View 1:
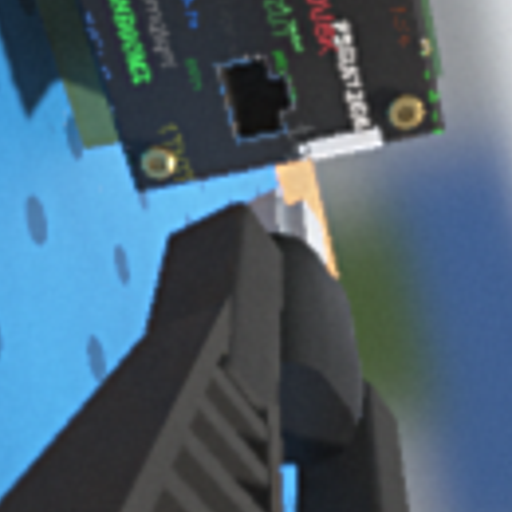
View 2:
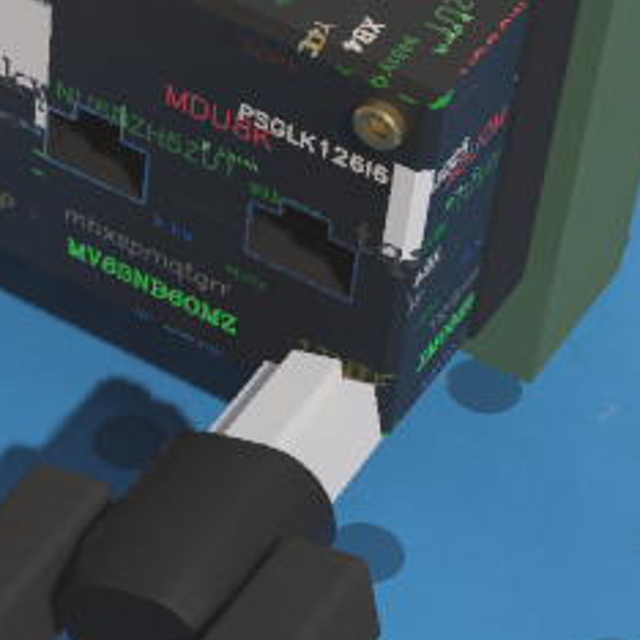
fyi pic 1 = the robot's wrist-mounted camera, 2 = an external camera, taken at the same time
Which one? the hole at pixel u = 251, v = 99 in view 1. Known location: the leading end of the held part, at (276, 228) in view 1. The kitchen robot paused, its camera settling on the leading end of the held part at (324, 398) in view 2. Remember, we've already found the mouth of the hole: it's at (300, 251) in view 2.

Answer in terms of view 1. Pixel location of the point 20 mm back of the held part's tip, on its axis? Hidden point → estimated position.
(282, 317)

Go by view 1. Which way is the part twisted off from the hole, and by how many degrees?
Counterclockwise, 16°

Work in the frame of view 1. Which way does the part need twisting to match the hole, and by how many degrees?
Clockwise, 16°

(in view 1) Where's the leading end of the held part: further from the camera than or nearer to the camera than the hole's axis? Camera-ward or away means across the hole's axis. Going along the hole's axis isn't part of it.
further

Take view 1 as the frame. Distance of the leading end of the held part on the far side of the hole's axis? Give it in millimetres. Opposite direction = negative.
11.4

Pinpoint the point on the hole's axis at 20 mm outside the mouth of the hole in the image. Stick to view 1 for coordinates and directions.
(243, 159)

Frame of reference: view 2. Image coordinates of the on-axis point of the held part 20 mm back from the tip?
(224, 524)

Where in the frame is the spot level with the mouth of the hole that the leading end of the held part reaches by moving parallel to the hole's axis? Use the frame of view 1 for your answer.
(278, 172)

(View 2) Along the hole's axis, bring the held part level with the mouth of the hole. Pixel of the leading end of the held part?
(411, 294)

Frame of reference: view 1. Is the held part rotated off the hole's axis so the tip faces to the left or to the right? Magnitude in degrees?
3° left

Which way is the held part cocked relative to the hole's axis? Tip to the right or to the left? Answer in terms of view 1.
left

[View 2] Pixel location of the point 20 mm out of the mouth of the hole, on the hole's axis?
(197, 370)

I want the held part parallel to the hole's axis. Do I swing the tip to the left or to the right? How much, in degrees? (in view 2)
1° right
